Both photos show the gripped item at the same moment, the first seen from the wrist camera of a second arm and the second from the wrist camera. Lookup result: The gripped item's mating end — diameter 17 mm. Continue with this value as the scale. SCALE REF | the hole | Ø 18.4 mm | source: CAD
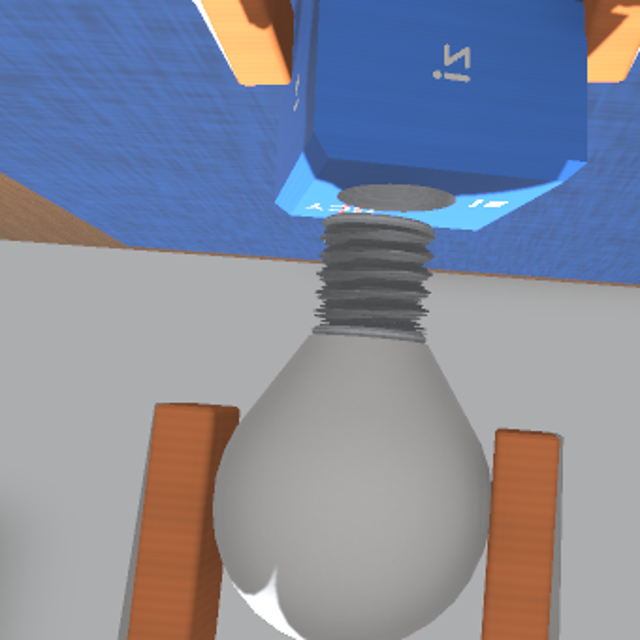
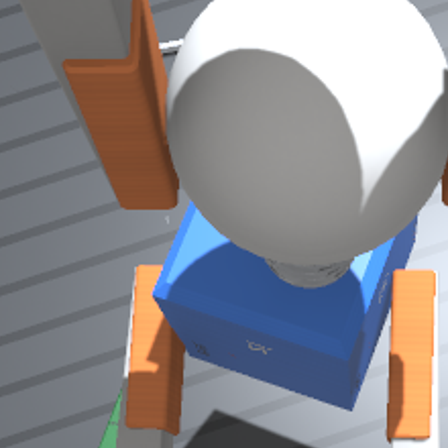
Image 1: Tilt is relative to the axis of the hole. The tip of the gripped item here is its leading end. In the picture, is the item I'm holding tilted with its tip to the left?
No
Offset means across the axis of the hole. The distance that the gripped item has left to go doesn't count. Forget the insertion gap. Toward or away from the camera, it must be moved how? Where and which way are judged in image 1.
Away from the camera
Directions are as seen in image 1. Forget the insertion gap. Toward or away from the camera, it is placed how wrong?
Too much toward the camera
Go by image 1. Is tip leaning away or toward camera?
toward
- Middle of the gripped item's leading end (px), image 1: x=379, y=223
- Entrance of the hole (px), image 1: x=396, y=199
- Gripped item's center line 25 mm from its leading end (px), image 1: x=363, y=396
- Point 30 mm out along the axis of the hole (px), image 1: x=391, y=395
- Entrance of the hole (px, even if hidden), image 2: x=302, y=222
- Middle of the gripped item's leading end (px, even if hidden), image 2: x=309, y=245
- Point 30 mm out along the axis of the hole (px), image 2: x=288, y=136
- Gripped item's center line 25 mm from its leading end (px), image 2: x=309, y=173
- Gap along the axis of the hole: 5.4 mm
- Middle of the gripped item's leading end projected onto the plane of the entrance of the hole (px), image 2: x=311, y=257
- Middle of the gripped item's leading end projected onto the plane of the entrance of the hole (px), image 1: x=380, y=188
